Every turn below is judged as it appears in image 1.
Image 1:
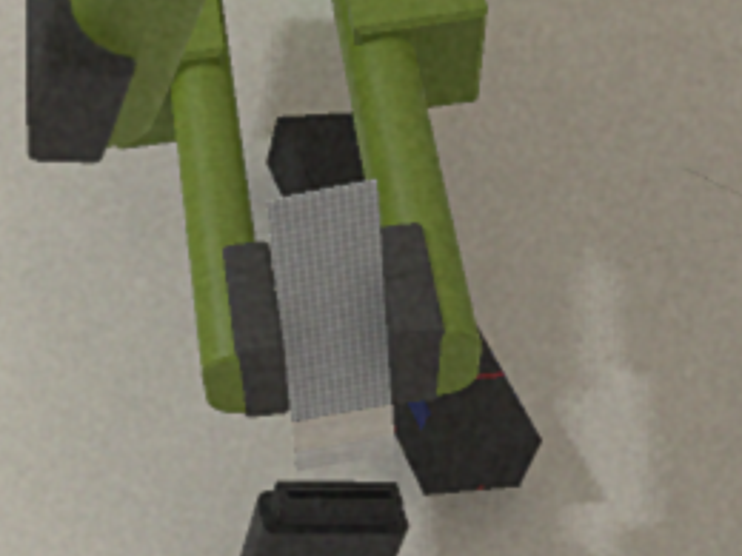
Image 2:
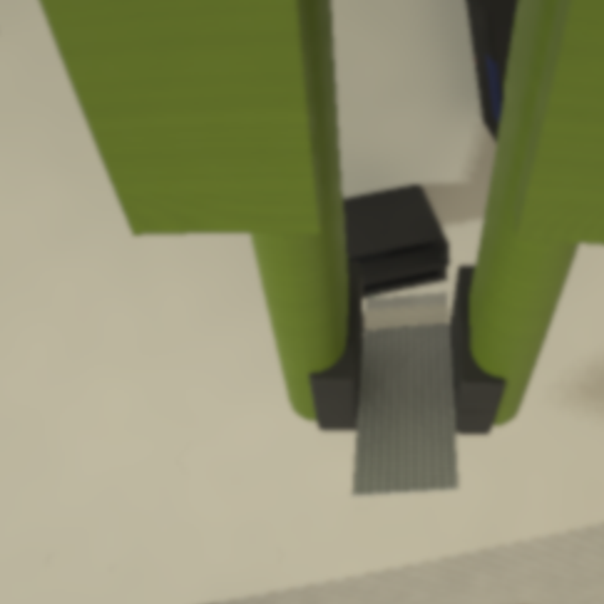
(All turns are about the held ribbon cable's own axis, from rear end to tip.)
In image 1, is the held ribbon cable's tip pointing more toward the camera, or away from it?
away
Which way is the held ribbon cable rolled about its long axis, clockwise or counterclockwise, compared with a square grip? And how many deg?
counterclockwise, 7.5 degrees
